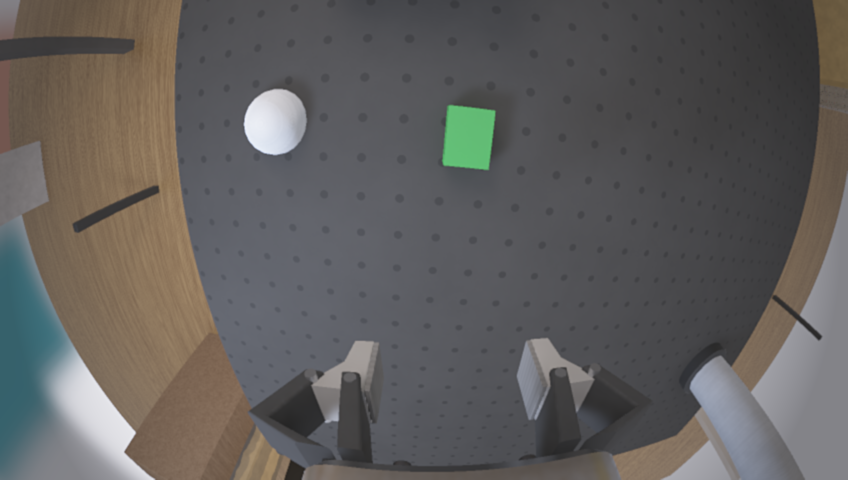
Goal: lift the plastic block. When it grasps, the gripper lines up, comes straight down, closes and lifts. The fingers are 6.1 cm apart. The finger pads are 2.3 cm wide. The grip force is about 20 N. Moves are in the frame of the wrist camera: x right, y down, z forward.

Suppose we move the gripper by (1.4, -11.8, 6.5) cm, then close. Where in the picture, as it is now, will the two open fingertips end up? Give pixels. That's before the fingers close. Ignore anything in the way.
(417, 138) and (510, 140)

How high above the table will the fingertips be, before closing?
0.8 cm

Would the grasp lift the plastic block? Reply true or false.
true
